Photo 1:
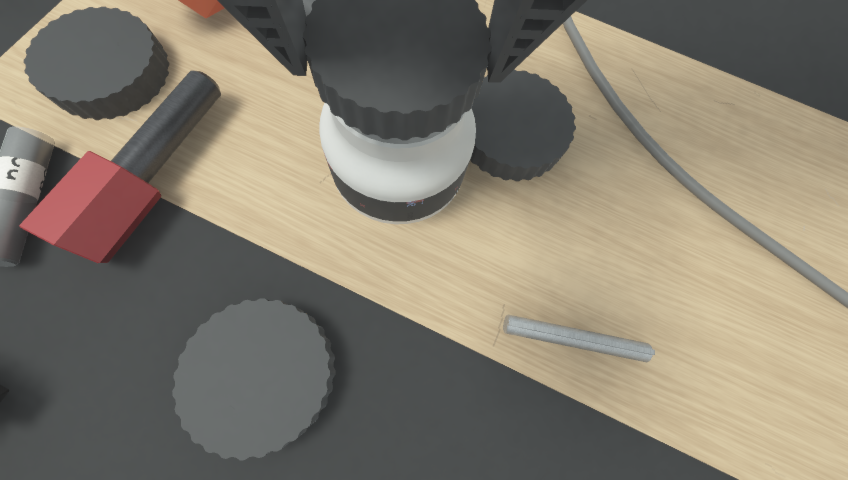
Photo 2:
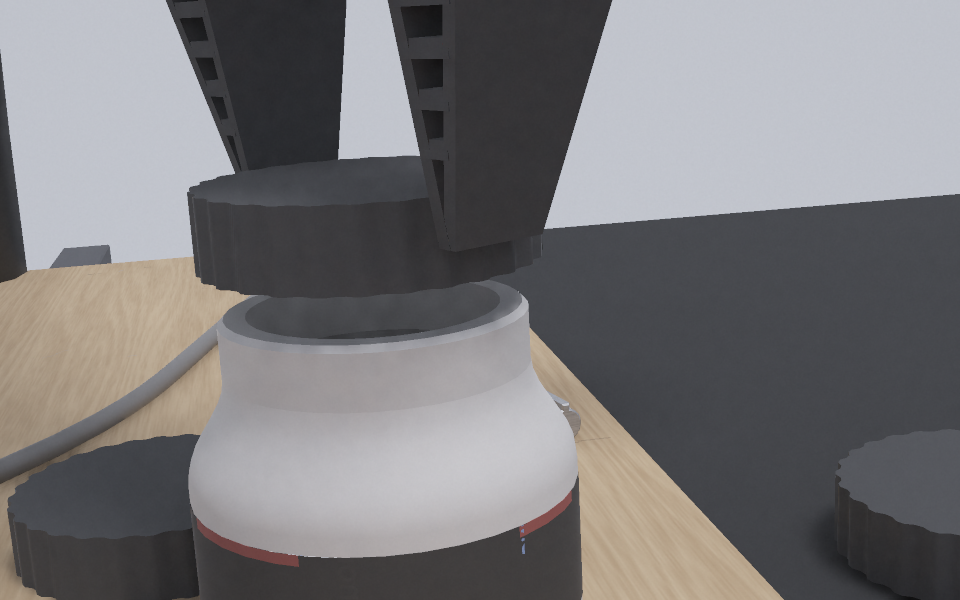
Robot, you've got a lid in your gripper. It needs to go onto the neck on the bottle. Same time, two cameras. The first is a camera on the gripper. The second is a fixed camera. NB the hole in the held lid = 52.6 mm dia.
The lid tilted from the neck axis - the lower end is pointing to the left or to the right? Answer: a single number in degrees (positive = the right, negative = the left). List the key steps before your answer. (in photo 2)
Lower end at [370, 258]
10 mm back along its center line: [366, 198]
If it were straight, that would be at [366, 198]
The difference has a component of 0.0 px to the right
At about 6.11 px/mm, that's 0.0 / 6.11 = 0.0 mm
Its top leans asin(0.0 / 10) = 0° that way
Answer: 0
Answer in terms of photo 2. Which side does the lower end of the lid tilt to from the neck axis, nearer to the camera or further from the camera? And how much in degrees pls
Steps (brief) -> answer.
If it were straight, the lid would be seen about 79° from end-on
It's seen about 79° from end-on
Its top leans 79 - 79 = 0°
Answer: 0°
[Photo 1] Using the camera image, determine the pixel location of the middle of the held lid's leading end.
[398, 66]
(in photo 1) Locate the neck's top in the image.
[399, 83]
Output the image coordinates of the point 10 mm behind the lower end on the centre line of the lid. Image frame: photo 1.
[398, 42]
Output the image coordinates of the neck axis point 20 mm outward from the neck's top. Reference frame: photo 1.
[399, 37]
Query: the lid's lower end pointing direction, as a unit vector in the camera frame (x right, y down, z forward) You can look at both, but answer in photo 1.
[-0.07, 0.31, 0.95]
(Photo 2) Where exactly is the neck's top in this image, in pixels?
[373, 305]
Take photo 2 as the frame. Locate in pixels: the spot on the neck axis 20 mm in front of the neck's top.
[364, 187]
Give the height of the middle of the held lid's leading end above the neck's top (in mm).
8.1 mm
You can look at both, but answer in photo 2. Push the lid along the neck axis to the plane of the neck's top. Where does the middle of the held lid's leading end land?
[374, 305]
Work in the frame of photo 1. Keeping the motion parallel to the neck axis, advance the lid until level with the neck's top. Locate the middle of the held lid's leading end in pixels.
[398, 83]
